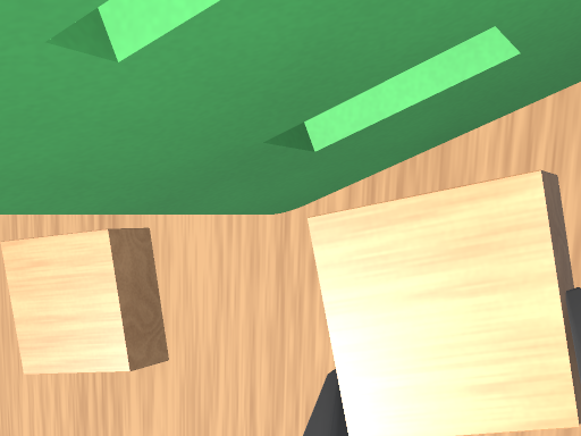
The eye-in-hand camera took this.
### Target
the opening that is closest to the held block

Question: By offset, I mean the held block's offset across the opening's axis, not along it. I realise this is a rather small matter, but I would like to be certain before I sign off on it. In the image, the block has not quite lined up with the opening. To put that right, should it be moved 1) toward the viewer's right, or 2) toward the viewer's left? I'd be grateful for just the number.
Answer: 2
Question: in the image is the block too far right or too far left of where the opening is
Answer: too far right
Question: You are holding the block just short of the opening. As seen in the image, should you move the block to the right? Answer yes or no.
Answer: No
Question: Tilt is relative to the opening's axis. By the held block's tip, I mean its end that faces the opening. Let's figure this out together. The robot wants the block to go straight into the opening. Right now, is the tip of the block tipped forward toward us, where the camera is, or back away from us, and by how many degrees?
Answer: Forward toward us, 4 degrees.
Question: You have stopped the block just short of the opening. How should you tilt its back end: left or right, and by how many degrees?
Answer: Right, 10°
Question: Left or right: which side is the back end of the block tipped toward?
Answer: Left
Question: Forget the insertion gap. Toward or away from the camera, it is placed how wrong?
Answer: Too far away from the camera
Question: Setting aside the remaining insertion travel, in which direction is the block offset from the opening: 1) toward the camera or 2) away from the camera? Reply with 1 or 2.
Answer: 2
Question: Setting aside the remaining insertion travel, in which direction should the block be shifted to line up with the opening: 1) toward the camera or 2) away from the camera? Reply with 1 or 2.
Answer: 1
